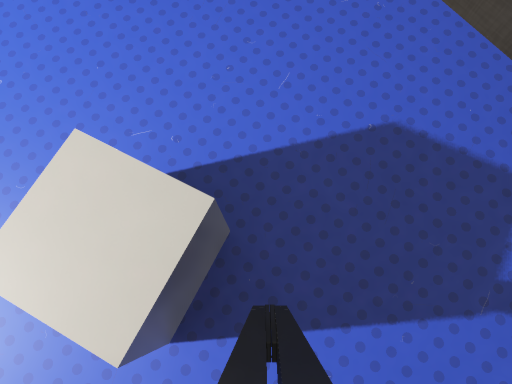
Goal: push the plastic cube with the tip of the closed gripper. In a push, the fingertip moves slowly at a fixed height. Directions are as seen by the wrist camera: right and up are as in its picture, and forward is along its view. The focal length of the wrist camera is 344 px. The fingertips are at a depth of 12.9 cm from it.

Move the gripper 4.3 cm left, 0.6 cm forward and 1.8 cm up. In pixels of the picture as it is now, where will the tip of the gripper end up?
[159, 261]

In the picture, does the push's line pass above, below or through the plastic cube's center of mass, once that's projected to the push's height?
Through it

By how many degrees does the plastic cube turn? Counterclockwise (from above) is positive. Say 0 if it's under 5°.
0
